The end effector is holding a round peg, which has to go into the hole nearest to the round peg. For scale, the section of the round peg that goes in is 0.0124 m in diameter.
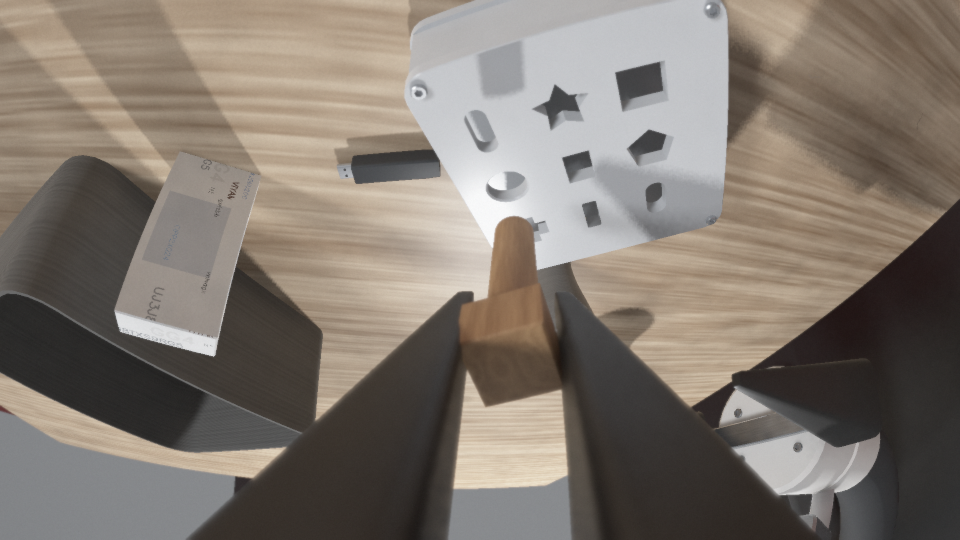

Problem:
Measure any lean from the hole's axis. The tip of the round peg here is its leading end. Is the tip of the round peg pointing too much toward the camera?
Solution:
No
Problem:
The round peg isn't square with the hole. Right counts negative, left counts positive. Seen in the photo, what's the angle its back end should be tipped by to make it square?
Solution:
-3°
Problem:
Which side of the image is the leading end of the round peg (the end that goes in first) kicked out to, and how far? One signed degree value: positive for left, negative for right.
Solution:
-3°
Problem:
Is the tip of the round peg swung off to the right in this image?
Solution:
Yes.
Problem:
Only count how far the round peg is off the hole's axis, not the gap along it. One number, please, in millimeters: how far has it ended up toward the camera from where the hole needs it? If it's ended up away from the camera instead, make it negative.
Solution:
+6.1 mm
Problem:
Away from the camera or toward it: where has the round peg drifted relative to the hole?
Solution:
Toward it
